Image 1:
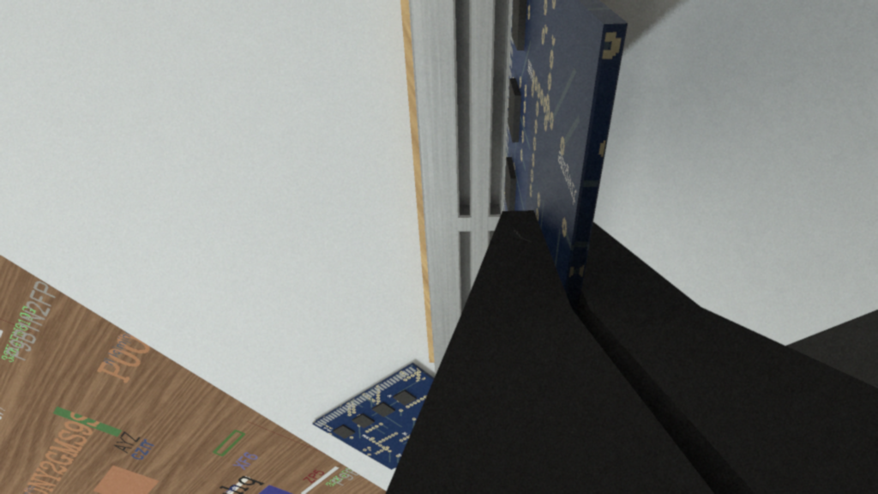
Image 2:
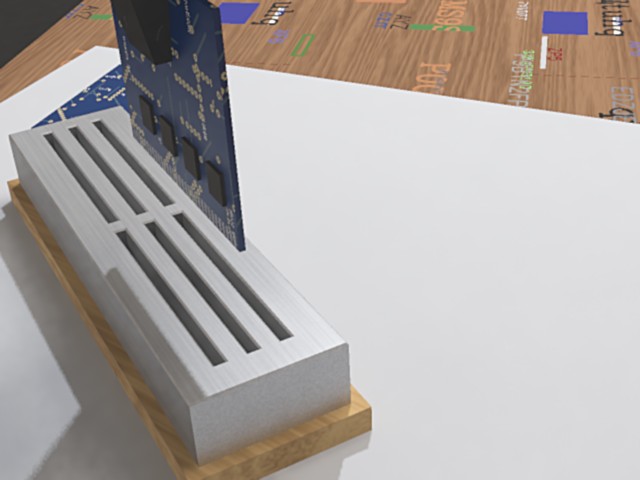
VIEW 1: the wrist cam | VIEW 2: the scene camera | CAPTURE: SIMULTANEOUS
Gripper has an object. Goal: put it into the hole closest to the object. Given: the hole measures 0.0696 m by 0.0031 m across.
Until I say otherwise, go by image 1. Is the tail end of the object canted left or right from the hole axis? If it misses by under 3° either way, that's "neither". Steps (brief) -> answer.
Leading end at x=510, y=142
20 mm back along its center line: x=522, y=194
If it were straight, that would be at x=521, y=194
The difference has a component of 0.3 px right
At about 6.17 px/mm, that's 0.3 / 6.17 = 0.0 mm
Its tail end leans asin(0.0 / 20) = 0° that way
=> neither

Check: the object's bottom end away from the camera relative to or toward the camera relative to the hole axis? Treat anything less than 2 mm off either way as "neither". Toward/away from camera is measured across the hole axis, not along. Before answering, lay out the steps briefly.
Image 1: leading end at x=510, y=142, hole at x=499, y=95
Image 2: leading end at x=183, y=188, hole at x=195, y=279
Let g be the gap along the axis, d the offset away from image 1's camera, and s the offset to the right in image 1
s ≈ 0.1 mm
In image 1 it looks 9.1 mm out along the axis: 0.35 g + 0.94 d = 9.1
In image 2 it looks 22.6 mm out along the axis: 0.83 g + 0.47 d - 0.3 s = 22.6
Solving: g = 27.6 mm, d = -0.6 mm
=> neither
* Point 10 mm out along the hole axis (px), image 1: x=502, y=110
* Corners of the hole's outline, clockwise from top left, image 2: x=143, y=222, x=153, y=219, x=259, y=348, x=247, y=352
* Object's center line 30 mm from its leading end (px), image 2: x=167, y=75
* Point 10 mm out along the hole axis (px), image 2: x=191, y=247
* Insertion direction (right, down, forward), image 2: [0.05, 0.84, 0.54]
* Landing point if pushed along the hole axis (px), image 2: x=196, y=280
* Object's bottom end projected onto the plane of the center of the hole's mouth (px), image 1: x=499, y=93
